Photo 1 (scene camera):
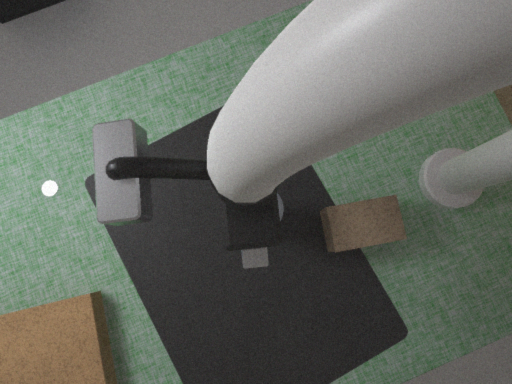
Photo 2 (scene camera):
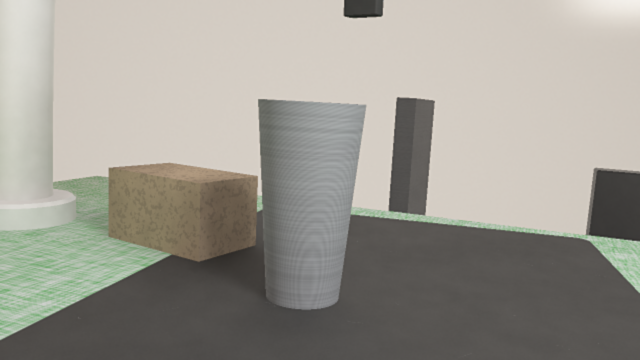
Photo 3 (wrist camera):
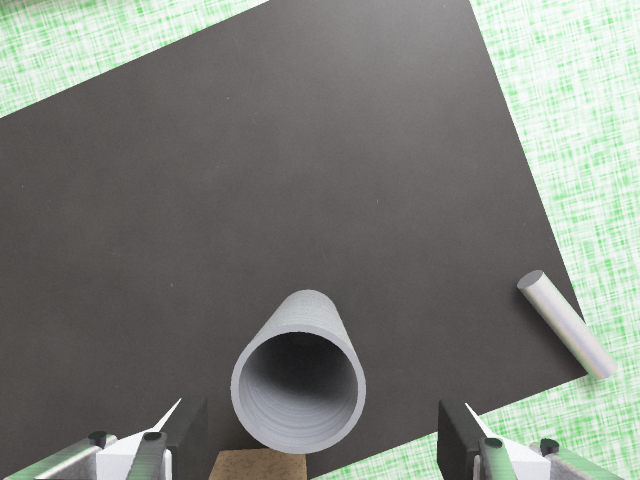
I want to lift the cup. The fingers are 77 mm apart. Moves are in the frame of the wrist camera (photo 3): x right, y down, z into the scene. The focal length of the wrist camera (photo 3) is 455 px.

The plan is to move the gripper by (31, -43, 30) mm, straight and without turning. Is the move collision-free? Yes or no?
Yes

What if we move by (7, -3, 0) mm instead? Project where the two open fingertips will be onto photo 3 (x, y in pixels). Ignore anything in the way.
(228, 417) and (457, 421)

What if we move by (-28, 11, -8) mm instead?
(113, 472) and (354, 476)

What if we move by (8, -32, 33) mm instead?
(247, 317) and (436, 319)

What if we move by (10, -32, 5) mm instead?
(239, 329) and (461, 332)

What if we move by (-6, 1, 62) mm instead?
(226, 376) and (389, 378)

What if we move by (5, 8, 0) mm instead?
(223, 449) and (452, 453)

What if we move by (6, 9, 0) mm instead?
(226, 453) and (455, 457)

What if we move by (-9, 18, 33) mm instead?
(206, 438) and (395, 442)
